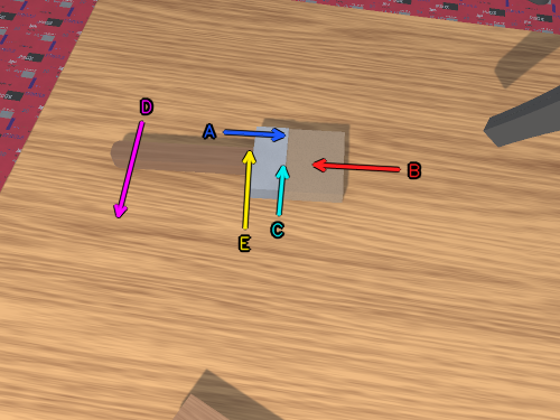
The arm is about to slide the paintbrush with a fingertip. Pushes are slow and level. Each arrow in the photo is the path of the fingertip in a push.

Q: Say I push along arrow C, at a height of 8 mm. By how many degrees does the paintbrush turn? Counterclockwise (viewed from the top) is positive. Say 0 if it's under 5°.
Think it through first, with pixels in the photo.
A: The push goes from [278, 214] to [283, 167].
In the photo, it goes mostly up.
The center of mass is at [257, 161].
The push's line passes right of the center of mass.
Pushing up, right of the center of mass, turns it counterclockwise.
Answer: 15
